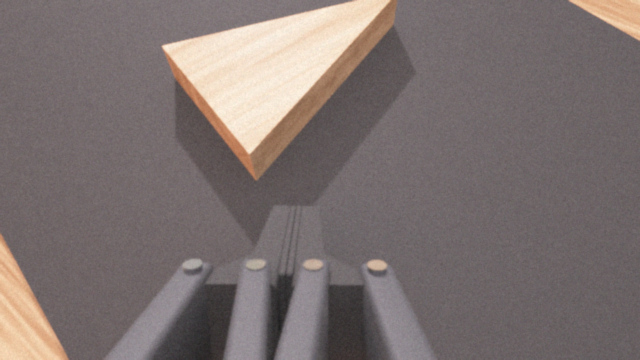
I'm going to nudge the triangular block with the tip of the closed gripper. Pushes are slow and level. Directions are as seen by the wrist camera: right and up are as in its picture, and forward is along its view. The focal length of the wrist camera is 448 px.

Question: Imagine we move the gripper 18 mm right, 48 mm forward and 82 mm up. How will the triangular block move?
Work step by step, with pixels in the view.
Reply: The push goes from (297, 237) to (343, 38).
In the view, it goes mostly up.
The center of mass is at (277, 73).
The push's line passes right of the center of mass.
Pushing up, right of the center of mass, turns it counterclockwise.
Answer: It slides, and turns counterclockwise by about 15° (seen from above).

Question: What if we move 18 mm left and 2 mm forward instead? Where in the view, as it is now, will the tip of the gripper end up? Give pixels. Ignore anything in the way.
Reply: (243, 237)

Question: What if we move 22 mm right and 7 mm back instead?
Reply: (364, 240)

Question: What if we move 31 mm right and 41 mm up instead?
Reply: (388, 115)

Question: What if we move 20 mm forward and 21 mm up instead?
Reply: (299, 176)
